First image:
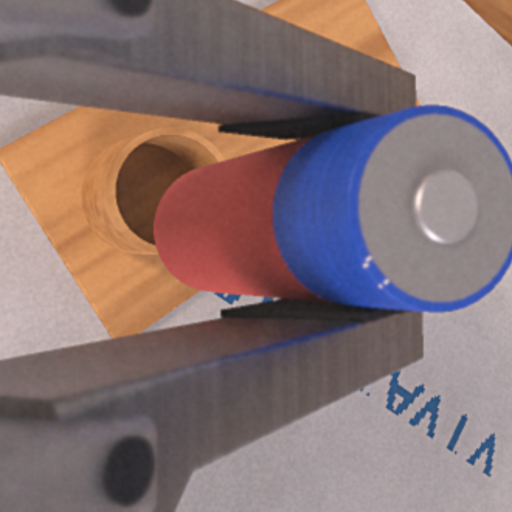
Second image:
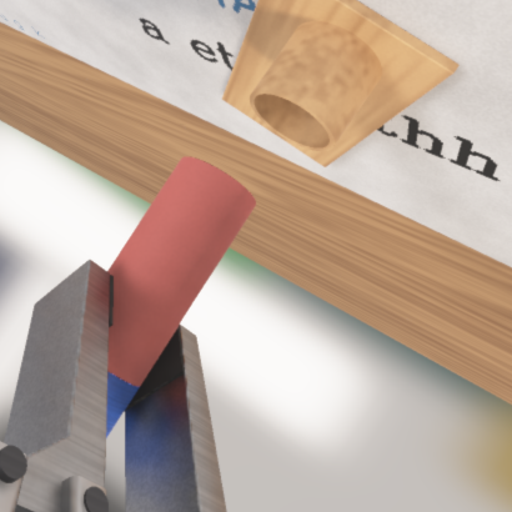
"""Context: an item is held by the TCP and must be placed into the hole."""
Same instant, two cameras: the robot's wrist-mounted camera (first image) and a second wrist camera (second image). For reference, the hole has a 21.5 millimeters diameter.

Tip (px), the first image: (216, 228)
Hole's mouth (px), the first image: (172, 190)
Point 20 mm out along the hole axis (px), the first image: (209, 185)
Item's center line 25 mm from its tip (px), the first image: (272, 222)
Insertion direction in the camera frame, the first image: [-0.53, 0.10, 0.84]
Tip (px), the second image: (218, 181)
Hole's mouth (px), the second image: (290, 121)
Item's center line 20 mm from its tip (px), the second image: (173, 250)
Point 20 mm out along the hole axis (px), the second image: (245, 187)
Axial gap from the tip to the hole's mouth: 23 mm
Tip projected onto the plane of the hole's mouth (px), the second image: (273, 102)
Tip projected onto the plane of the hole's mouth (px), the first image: (171, 229)
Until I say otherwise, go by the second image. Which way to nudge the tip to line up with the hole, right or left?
Right
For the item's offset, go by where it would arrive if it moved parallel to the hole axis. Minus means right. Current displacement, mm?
6 mm
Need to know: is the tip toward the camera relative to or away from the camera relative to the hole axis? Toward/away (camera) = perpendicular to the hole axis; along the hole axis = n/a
Toward
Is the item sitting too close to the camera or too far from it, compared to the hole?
Too close
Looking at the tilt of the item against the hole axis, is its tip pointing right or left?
Left
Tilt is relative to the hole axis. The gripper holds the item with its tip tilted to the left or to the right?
The tip is tilted to the left.
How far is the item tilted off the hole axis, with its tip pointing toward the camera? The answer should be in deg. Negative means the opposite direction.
-1
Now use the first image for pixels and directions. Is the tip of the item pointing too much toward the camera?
No
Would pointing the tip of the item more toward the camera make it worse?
No
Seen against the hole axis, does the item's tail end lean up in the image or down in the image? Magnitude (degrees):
1 degree up
